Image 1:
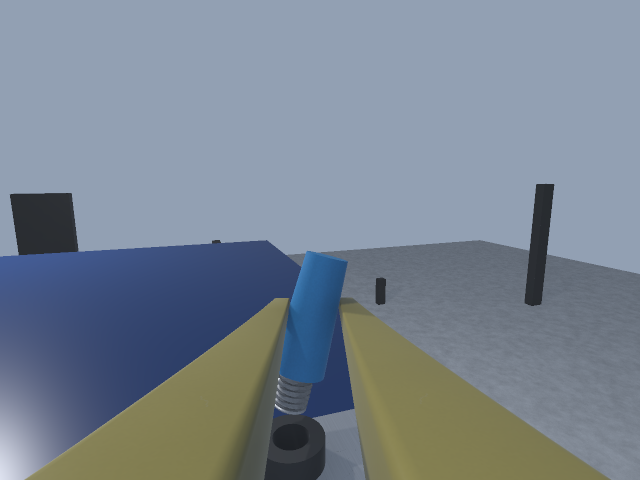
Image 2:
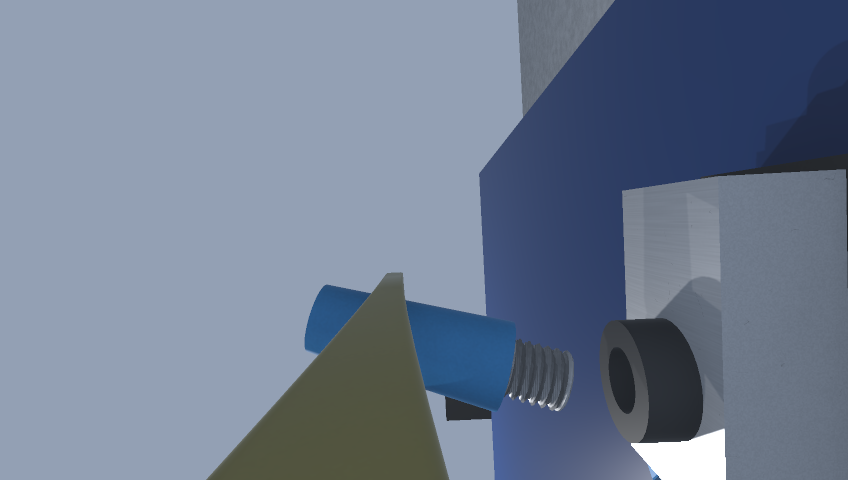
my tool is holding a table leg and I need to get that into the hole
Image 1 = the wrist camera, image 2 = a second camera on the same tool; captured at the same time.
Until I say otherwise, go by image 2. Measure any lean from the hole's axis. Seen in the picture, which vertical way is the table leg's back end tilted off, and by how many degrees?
Up, 17°
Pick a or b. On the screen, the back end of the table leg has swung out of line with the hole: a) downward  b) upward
b
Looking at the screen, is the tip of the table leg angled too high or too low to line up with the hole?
Too low
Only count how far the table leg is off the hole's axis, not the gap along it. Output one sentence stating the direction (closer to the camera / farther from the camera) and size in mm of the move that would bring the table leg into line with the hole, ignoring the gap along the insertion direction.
Move it 2 mm closer to the camera.
